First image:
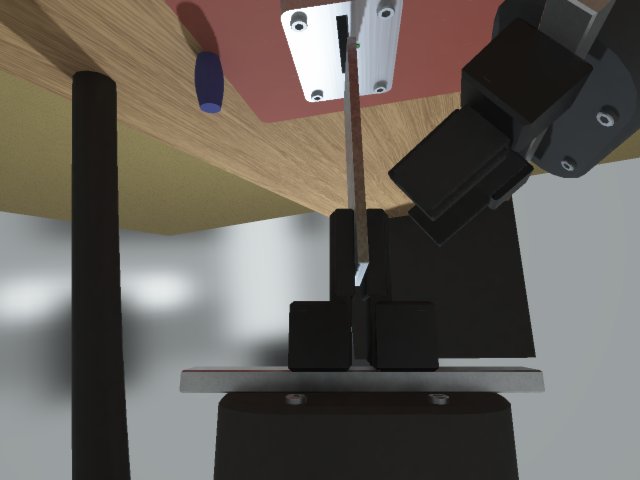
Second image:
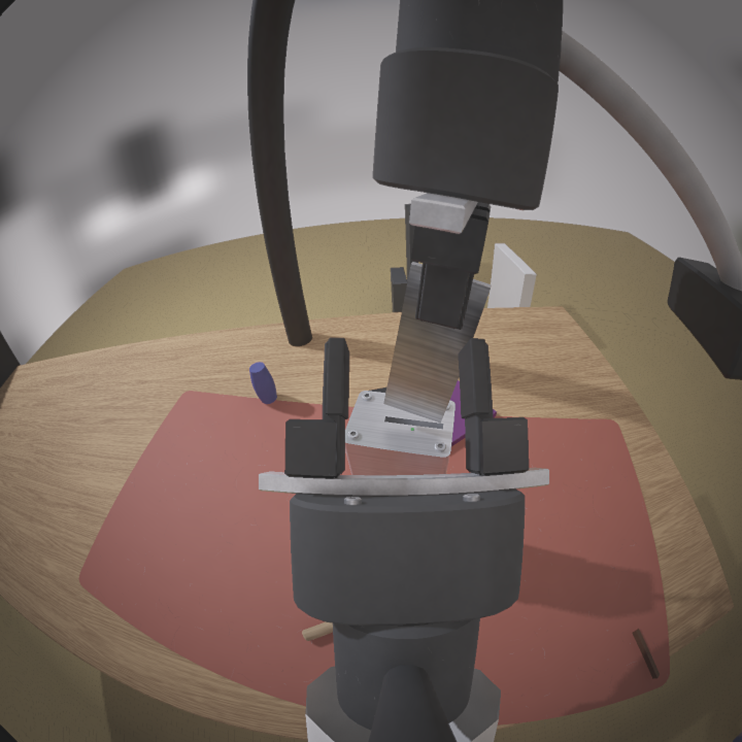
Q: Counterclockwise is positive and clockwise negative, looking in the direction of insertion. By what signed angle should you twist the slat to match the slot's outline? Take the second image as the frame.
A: +6°
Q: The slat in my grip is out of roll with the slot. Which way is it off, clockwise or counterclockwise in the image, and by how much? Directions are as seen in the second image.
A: Clockwise, by 6°.
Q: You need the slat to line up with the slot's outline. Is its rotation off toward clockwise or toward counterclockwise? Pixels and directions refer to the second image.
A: It's off toward clockwise.
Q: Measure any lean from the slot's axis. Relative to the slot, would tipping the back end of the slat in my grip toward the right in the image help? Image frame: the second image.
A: No
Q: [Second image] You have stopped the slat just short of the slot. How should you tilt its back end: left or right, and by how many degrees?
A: Left, 11°
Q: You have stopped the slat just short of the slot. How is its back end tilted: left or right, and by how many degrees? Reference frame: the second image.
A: Right, 11°
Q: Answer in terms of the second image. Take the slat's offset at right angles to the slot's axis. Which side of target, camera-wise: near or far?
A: Near.
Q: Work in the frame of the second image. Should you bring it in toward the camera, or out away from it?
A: Out away from it
